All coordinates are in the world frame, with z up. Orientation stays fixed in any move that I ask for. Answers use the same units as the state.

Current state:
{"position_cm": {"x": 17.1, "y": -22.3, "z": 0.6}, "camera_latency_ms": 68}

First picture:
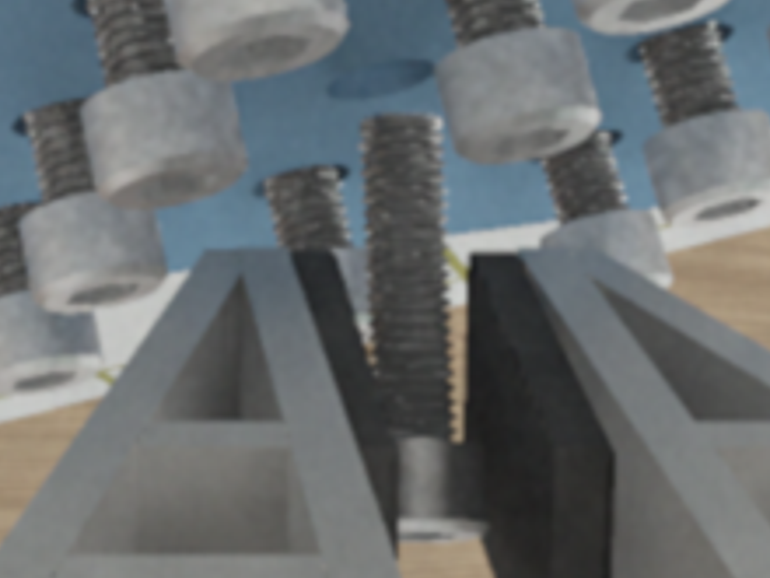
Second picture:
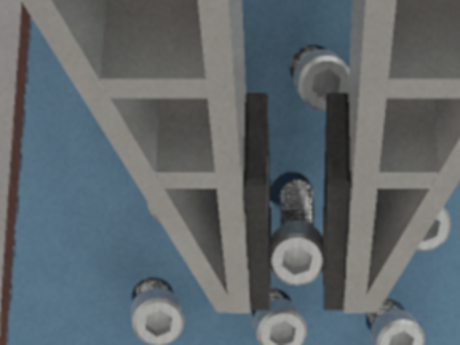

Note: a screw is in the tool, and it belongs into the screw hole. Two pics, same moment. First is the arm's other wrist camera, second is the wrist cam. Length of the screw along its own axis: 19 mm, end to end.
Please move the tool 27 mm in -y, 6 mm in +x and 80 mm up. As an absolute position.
{"x": 17.7, "y": -25.0, "z": 8.6}
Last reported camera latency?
68 ms
